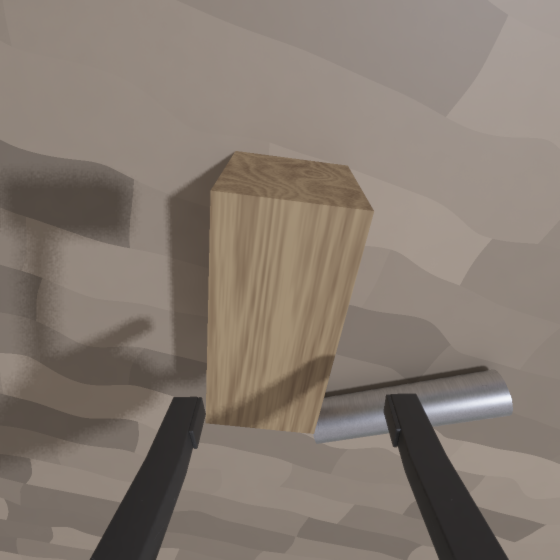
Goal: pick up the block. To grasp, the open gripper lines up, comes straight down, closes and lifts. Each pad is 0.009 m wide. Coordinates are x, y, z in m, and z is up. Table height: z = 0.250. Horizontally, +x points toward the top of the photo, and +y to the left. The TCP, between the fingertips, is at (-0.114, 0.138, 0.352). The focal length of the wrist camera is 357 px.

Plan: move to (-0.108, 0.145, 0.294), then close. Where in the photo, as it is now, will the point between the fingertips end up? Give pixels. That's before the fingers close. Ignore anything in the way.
(276, 298)

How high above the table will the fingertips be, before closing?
0.044 m

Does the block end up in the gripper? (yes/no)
yes

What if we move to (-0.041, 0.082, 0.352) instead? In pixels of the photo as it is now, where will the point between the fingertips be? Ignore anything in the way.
(518, 212)

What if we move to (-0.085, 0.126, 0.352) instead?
(332, 342)

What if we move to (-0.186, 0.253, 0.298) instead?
(97, 408)

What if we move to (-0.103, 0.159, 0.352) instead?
(232, 380)

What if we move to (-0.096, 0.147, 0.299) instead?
(273, 282)

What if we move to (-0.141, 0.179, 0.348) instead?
(191, 439)

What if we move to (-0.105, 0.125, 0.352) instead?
(330, 385)

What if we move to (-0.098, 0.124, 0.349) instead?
(335, 366)
